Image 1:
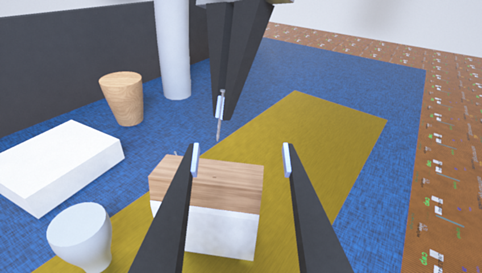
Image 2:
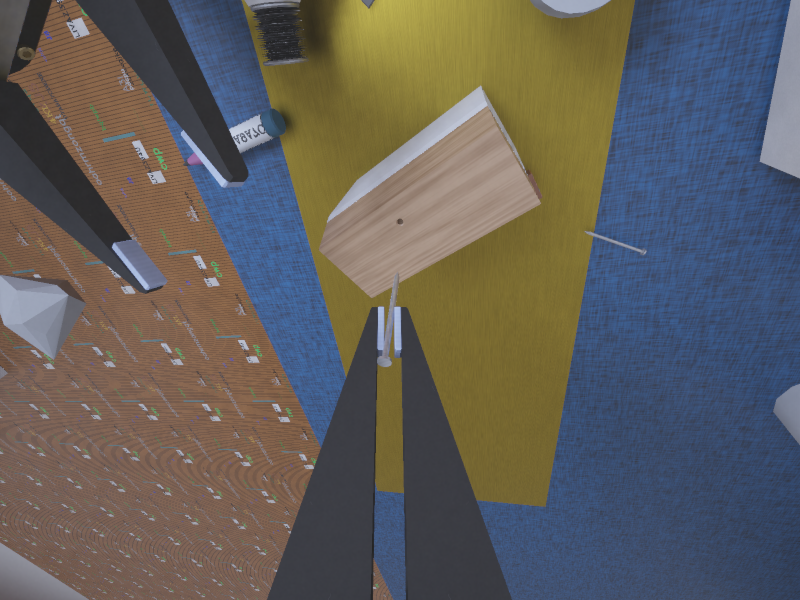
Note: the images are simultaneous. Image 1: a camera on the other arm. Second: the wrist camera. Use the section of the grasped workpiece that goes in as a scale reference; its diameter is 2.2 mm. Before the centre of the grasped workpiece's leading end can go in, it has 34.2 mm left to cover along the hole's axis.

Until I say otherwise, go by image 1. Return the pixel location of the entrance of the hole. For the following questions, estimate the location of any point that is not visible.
(214, 176)
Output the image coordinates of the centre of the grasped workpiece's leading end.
(217, 141)
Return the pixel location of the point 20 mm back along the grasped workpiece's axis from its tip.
(219, 119)
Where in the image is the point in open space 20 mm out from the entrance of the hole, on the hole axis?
(215, 157)
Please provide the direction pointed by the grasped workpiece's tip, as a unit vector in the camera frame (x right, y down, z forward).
[-0.15, 0.90, 0.42]
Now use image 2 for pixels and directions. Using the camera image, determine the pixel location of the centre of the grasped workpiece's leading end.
(397, 271)
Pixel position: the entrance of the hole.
(400, 222)
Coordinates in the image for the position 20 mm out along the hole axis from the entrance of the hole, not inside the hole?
(399, 247)
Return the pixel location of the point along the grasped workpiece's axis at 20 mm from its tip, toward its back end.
(392, 308)
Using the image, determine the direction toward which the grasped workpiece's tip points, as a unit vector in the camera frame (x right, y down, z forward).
[0.11, -0.72, 0.69]
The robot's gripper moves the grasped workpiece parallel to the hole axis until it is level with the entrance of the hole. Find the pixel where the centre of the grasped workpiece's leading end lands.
(400, 225)
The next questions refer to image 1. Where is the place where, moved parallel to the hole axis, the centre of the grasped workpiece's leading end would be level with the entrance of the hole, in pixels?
(216, 176)
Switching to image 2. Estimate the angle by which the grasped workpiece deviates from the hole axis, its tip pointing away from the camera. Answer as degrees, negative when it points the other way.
-3
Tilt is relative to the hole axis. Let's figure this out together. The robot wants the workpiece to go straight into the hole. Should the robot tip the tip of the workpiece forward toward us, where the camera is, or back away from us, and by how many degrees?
Back away from us, 3 degrees.
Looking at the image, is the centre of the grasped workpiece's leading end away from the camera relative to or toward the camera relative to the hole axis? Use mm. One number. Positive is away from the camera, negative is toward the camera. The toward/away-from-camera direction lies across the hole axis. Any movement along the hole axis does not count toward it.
+1.8
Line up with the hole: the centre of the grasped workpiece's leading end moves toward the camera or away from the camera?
Toward
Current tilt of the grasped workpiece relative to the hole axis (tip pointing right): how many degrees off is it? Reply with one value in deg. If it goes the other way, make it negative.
+4
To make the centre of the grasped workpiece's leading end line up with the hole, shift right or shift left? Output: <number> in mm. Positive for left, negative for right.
-0.1
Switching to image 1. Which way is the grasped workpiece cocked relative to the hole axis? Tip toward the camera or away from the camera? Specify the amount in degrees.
Away, 1°
